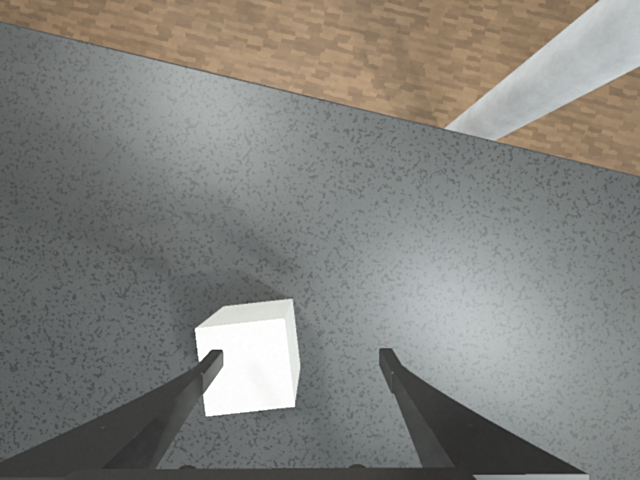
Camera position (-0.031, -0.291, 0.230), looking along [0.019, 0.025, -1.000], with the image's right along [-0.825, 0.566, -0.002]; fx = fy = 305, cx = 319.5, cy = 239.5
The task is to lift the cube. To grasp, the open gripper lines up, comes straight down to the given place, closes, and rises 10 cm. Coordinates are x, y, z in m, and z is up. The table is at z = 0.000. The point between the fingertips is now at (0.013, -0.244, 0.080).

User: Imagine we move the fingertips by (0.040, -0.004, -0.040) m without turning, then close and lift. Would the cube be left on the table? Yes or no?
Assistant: No
